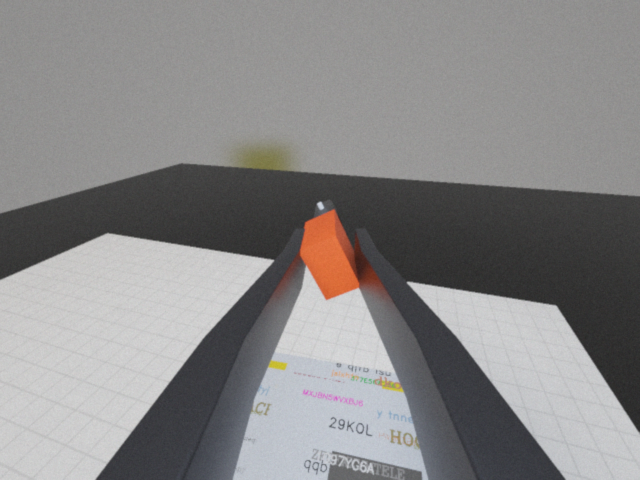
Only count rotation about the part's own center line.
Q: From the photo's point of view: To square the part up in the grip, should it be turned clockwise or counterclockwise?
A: clockwise
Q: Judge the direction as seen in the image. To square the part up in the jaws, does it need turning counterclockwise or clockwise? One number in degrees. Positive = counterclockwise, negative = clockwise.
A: -25
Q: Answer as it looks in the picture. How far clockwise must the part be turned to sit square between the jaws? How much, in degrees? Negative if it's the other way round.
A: 25
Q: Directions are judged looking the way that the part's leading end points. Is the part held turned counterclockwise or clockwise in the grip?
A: counterclockwise
